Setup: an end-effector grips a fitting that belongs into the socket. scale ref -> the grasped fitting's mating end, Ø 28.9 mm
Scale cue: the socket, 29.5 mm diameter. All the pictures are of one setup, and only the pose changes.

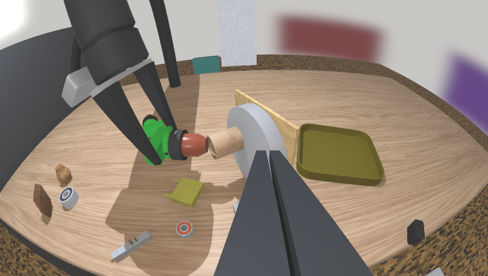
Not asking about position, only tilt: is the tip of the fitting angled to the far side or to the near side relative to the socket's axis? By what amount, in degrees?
26 degrees to the near side
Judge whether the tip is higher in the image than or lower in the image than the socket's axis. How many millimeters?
5 mm higher
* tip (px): (207, 145)
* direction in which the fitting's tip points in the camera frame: [1.00, 0.01, -0.04]
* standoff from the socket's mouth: 5 mm

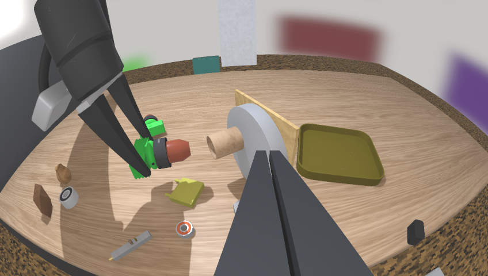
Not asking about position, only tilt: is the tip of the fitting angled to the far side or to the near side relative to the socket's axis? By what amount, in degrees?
7 degrees to the near side
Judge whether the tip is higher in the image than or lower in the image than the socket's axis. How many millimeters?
8 mm higher
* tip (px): (189, 148)
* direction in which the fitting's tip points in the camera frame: [0.95, -0.17, 0.27]
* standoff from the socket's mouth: 24 mm

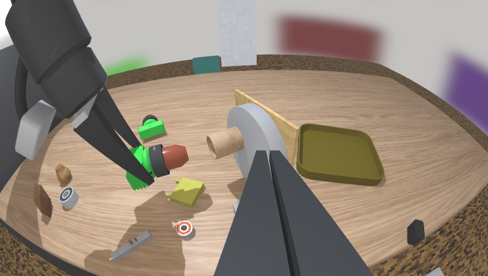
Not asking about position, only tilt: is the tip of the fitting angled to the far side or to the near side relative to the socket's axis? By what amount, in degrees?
5 degrees to the near side
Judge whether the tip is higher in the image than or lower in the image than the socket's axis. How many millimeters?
4 mm higher
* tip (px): (187, 153)
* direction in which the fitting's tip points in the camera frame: [0.92, -0.25, 0.30]
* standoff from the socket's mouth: 30 mm

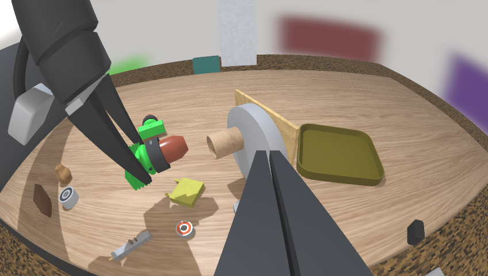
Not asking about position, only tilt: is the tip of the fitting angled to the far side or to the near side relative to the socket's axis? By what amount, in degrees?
4 degrees to the near side
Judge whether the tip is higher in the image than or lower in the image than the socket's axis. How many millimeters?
16 mm higher
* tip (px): (185, 142)
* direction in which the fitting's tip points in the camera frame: [0.87, -0.39, 0.32]
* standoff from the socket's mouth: 29 mm

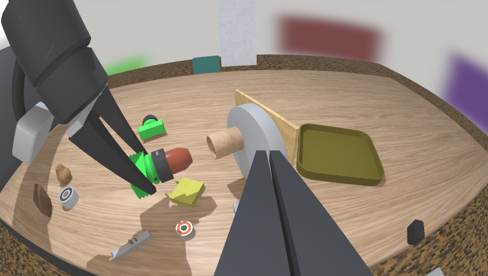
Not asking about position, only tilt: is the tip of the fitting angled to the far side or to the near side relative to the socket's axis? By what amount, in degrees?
0 degrees
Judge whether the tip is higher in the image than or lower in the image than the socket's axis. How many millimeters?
0 mm
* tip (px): (190, 155)
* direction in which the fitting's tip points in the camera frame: [0.86, -0.32, 0.39]
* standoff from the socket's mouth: 28 mm

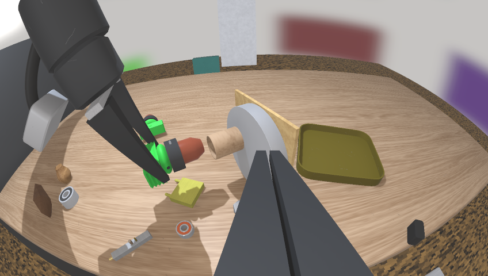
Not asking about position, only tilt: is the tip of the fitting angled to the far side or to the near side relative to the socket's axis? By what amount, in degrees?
0 degrees
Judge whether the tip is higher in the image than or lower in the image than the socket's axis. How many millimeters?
7 mm higher
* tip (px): (201, 145)
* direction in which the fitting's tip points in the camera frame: [0.86, -0.32, 0.39]
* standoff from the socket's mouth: 10 mm

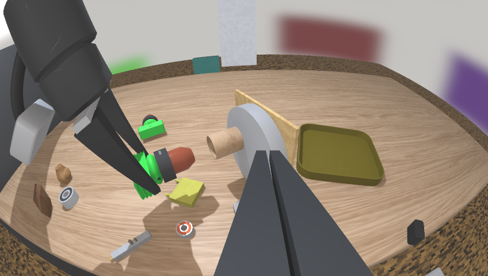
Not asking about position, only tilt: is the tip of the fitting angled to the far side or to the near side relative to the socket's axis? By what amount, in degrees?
4 degrees to the far side
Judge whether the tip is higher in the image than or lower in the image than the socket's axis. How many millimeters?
0 mm
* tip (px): (192, 154)
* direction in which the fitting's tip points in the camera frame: [0.83, -0.32, 0.45]
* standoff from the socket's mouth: 25 mm

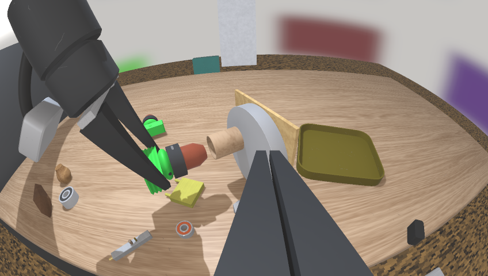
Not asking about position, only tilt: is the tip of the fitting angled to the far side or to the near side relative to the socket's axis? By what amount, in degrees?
2 degrees to the far side
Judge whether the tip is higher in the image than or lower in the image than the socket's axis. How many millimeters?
2 mm lower
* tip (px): (204, 151)
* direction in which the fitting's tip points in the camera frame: [0.86, -0.28, 0.43]
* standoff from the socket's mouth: 11 mm
